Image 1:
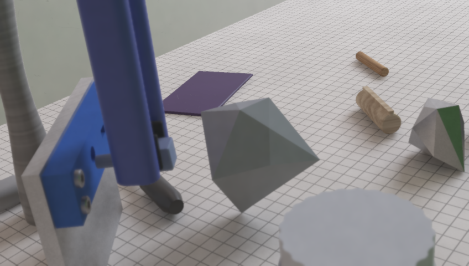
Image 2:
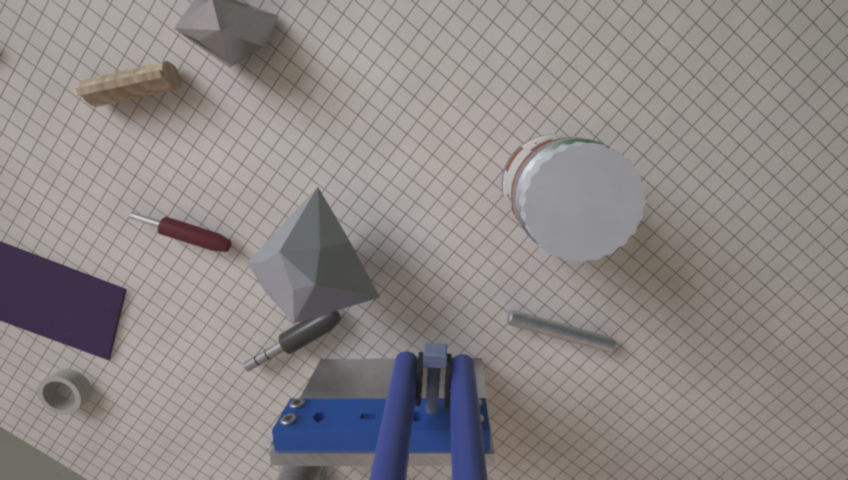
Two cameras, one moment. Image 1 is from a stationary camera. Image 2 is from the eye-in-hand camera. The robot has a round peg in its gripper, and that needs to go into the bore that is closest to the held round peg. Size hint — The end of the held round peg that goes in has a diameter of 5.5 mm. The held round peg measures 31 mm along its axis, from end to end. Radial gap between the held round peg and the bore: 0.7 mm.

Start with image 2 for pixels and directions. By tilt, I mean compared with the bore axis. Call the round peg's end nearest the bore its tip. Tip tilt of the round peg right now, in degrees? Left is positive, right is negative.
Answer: +5°

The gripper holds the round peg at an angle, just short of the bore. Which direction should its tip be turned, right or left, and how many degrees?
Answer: Right, 5 degrees

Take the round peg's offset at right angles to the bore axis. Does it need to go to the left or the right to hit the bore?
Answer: left

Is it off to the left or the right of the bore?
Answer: right

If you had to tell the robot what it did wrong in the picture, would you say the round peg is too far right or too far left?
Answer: I'd say it's too far right.

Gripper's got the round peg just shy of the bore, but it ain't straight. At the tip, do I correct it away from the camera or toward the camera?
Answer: Toward

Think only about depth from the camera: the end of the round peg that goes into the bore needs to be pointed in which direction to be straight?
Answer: Toward the camera
